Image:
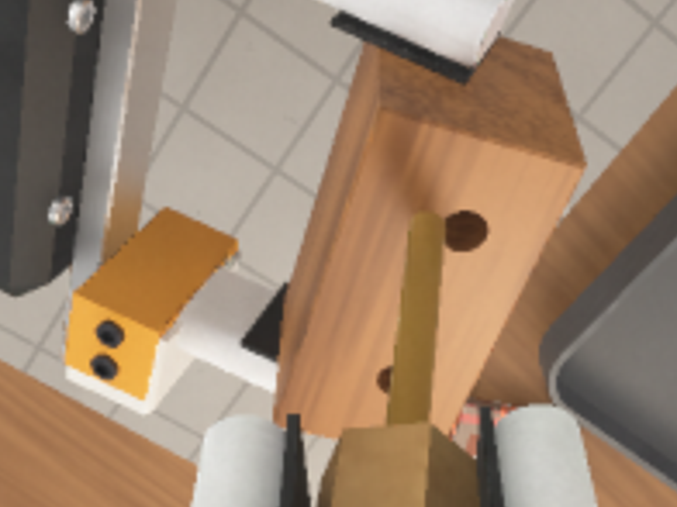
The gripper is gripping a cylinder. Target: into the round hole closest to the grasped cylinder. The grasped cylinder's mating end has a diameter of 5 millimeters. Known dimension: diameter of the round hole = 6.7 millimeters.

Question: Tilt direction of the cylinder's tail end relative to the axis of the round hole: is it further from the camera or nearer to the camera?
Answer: Further
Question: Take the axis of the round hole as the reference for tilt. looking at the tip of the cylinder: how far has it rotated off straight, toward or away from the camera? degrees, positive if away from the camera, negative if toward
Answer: -4°
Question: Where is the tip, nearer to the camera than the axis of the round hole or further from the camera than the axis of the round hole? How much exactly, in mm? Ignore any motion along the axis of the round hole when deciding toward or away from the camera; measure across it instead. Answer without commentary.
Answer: Nearer, 2.5 mm
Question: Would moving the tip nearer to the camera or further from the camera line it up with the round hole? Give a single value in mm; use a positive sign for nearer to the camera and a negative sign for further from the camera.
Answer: -2.5
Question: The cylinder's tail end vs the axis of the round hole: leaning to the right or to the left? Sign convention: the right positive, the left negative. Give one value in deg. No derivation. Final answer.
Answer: -6
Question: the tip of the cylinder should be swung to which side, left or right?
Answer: left
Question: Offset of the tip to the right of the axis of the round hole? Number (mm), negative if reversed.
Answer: -4.8
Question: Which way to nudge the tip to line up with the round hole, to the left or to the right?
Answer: Right
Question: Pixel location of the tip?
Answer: (427,226)
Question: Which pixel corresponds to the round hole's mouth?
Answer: (463,231)
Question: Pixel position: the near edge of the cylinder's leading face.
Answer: (425,211)
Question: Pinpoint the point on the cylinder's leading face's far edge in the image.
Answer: (429,240)
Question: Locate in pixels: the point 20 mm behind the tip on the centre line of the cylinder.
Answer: (417,328)
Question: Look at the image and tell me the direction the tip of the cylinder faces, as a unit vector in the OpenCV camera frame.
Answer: [0.11, -0.75, 0.65]
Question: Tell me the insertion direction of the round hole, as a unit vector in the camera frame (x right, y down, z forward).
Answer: [0.01, -0.70, 0.72]
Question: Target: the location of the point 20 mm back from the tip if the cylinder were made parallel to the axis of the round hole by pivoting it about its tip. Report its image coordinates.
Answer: (434,318)
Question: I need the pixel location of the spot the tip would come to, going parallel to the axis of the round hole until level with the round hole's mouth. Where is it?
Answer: (427,220)
